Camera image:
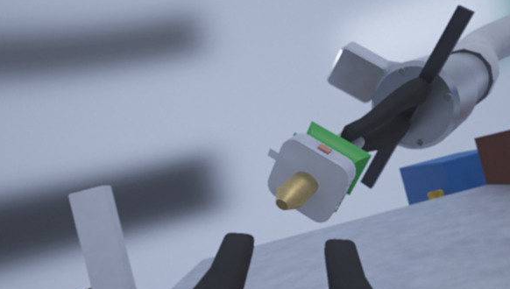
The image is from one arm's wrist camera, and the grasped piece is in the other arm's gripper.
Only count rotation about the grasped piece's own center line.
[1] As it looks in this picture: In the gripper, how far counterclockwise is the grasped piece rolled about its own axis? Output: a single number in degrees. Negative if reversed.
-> 0
